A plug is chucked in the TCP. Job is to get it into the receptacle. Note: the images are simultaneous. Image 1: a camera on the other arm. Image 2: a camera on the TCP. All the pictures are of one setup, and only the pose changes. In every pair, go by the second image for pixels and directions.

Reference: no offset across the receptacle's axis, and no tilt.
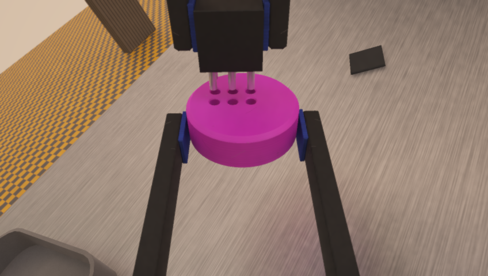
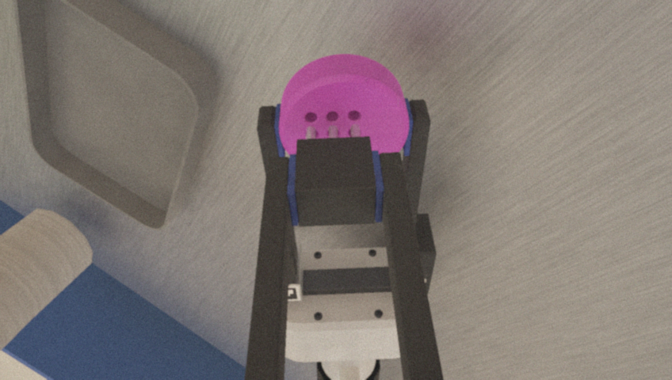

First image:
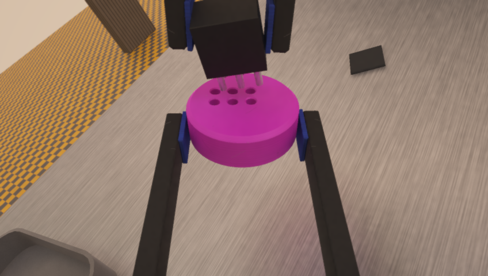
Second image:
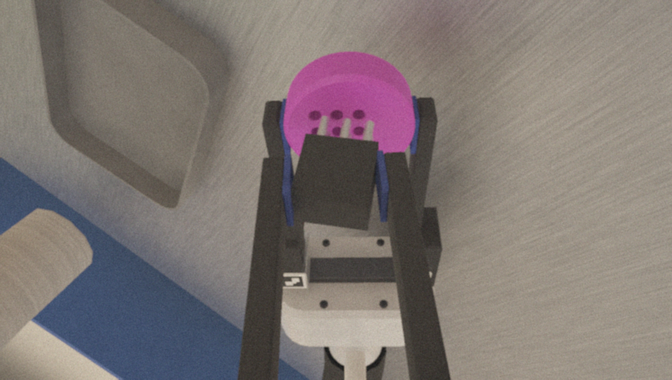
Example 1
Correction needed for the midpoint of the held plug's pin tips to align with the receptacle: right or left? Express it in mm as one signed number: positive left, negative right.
3.8

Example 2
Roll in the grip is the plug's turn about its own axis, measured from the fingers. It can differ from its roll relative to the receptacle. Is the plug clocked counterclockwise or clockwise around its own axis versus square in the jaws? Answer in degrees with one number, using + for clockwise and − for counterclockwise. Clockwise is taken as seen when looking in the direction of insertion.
-1.5

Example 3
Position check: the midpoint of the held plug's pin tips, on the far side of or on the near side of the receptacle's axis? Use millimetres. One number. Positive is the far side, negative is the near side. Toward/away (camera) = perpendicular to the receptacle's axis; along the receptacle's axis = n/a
-3.5

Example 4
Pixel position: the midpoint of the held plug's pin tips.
(347, 128)

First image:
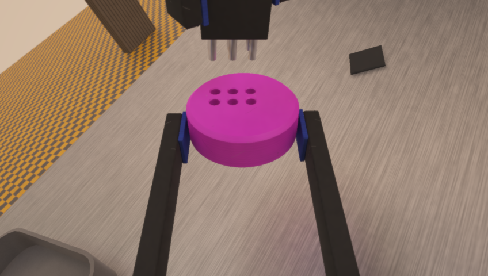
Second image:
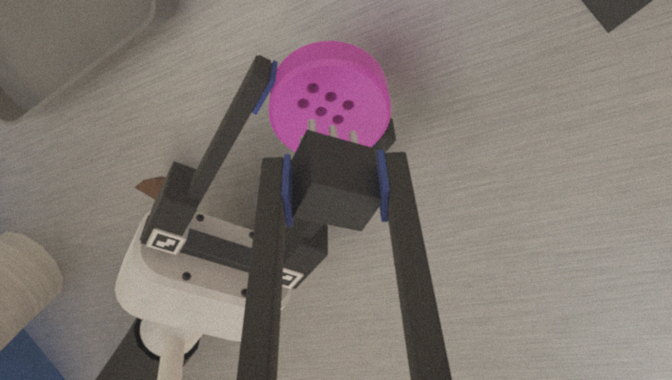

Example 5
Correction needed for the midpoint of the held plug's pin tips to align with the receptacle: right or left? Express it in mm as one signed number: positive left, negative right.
0.3

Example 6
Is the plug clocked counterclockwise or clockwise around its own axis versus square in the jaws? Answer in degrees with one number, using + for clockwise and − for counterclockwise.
25.6

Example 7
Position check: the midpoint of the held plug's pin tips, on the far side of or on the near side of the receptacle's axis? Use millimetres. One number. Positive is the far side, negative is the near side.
-0.3

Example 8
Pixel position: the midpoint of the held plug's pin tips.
(327, 136)
